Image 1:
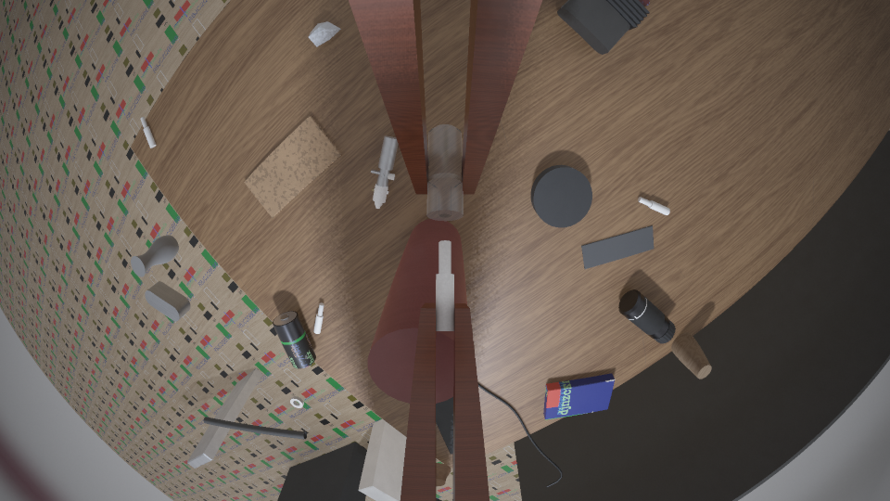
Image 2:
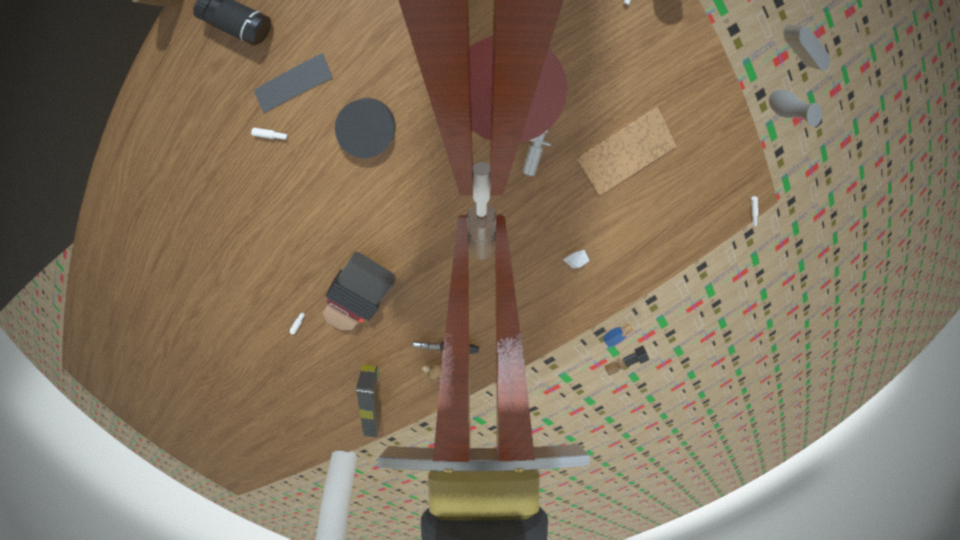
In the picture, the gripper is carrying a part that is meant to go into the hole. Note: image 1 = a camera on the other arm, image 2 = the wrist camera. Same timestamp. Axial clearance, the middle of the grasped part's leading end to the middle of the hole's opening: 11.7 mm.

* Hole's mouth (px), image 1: x=445, y=215
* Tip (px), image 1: x=445, y=241
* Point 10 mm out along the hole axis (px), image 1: x=444, y=240
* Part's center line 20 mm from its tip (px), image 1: x=445, y=296
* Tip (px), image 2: x=481, y=212
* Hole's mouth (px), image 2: x=481, y=215
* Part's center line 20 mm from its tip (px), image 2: x=481, y=187
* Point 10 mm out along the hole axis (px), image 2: x=481, y=204
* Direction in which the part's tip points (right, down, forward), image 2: [0.00, 0.38, 0.93]
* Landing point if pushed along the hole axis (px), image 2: x=481, y=225
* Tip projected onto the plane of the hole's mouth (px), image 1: x=445, y=211
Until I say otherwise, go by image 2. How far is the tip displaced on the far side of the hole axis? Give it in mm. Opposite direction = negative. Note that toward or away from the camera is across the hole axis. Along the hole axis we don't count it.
-5.3
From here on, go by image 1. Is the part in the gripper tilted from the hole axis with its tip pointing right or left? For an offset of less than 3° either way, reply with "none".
none
